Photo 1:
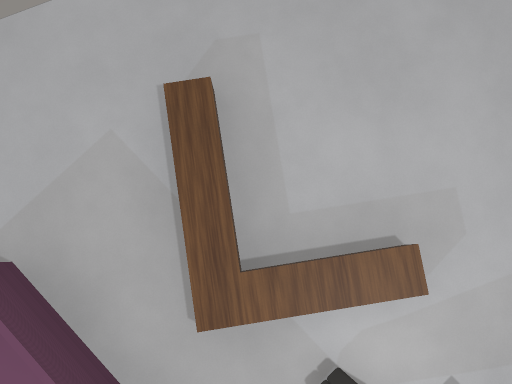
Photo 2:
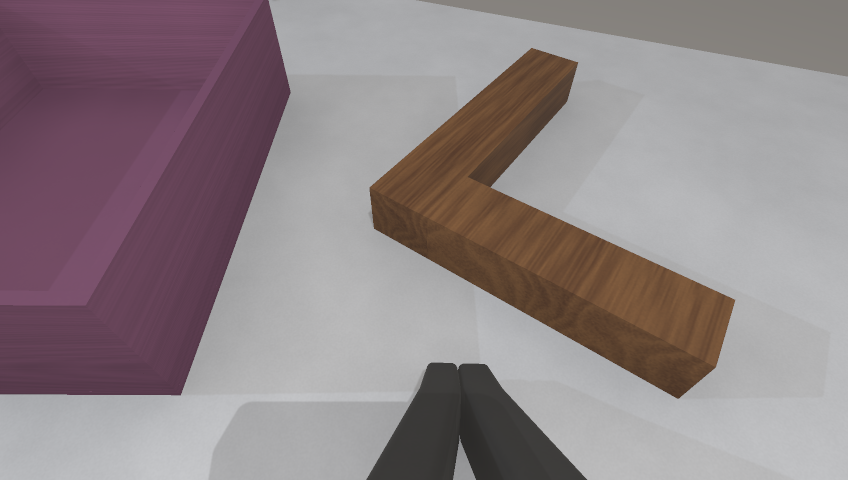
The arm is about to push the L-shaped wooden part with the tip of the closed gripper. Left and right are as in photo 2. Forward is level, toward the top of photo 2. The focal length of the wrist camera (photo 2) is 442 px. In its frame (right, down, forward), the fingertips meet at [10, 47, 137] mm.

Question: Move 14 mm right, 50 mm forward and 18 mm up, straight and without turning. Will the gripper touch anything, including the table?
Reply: Yes.
